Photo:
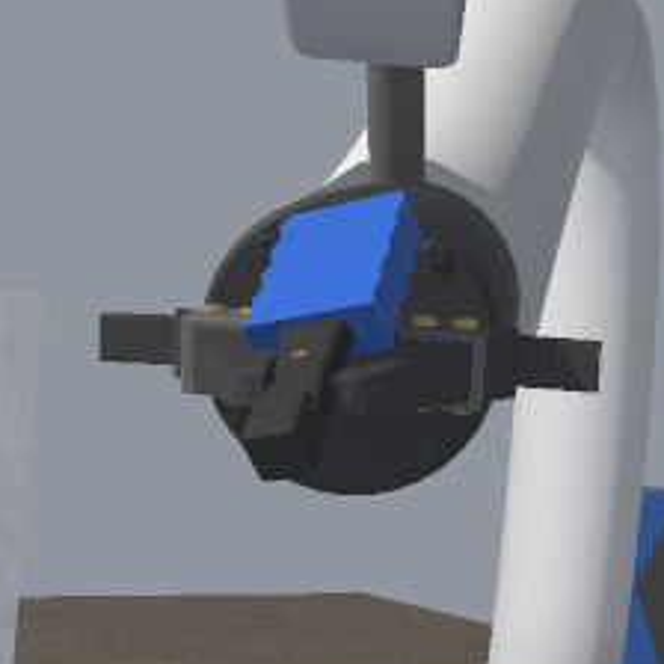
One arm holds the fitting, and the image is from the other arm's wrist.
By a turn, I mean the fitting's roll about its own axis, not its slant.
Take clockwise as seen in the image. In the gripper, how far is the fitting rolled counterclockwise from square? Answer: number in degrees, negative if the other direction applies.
19
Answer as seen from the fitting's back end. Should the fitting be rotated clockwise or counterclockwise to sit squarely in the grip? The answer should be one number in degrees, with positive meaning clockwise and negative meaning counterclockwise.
-19
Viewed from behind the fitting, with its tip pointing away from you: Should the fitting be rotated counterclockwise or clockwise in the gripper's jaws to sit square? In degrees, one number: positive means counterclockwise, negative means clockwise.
19
